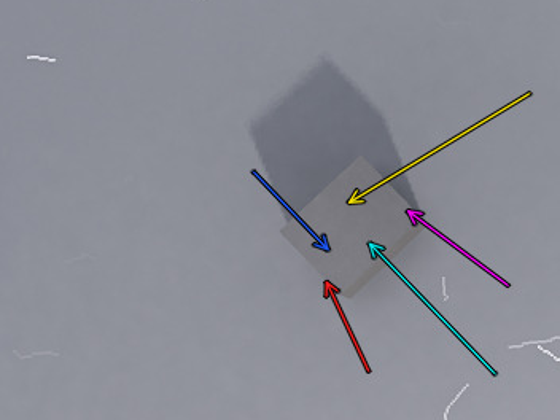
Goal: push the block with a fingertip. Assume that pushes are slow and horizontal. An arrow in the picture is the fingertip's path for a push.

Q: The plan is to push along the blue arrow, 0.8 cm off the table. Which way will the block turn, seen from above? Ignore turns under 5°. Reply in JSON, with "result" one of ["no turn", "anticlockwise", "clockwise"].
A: {"result": "anticlockwise"}
